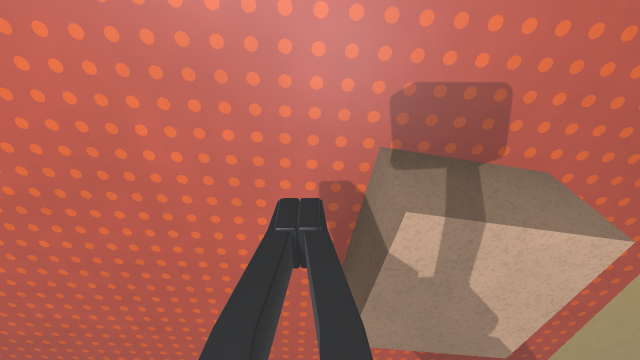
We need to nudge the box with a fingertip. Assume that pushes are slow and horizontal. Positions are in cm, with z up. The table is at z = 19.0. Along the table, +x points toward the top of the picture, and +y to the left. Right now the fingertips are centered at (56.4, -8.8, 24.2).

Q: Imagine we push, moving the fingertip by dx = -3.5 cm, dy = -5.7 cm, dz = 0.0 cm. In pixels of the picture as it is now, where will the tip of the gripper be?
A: (407, 265)

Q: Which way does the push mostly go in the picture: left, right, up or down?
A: right

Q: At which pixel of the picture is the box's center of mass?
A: (447, 259)

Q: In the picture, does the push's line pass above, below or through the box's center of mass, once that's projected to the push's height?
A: Through it

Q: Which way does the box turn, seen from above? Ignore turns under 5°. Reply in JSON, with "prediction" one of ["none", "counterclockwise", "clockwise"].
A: {"prediction": "none"}

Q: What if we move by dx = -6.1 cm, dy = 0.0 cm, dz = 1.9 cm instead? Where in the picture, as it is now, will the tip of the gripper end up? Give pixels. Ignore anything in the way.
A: (303, 326)

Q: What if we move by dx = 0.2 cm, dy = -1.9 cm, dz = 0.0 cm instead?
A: (340, 214)

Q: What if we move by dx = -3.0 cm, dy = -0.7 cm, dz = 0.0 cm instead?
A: (315, 259)

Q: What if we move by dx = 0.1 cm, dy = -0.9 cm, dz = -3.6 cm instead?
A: (319, 175)

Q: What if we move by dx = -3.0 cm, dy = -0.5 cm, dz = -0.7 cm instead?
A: (312, 250)

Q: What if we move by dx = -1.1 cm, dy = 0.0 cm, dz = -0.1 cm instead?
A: (302, 232)

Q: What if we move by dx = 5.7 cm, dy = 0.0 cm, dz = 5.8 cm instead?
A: (275, 193)

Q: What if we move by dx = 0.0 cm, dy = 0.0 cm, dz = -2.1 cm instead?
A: (303, 192)
